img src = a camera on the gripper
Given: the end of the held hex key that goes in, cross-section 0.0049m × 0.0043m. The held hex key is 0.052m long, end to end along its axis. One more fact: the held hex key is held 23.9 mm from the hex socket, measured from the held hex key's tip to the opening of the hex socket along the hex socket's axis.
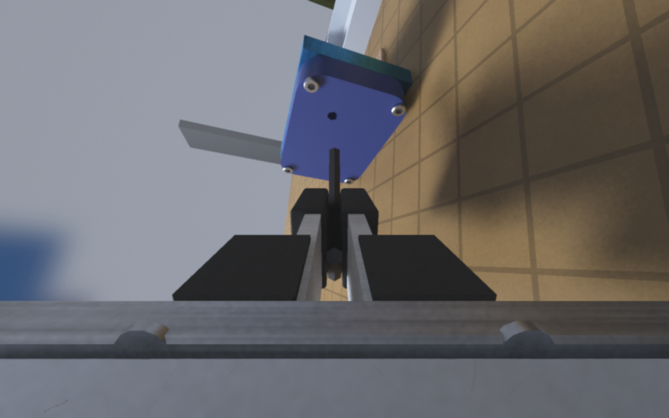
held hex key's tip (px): [334, 151]
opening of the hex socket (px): [332, 116]
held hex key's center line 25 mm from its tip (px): [334, 204]
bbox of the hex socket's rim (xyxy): [327, 111, 337, 120]
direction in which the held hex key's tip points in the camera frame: [0.00, -0.89, 0.46]
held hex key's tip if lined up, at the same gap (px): [331, 157]
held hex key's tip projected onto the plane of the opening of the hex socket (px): [334, 109]
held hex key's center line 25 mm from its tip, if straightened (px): [333, 204]

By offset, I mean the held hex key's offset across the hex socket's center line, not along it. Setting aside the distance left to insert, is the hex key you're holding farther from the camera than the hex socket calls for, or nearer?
Nearer

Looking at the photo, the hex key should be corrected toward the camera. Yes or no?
No

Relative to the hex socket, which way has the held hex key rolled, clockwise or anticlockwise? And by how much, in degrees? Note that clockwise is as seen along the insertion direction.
Hard to tell from this view: probably between 1° clockwise and 28° anticlockwise. A closer look or another angle would help.
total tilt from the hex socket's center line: 1°
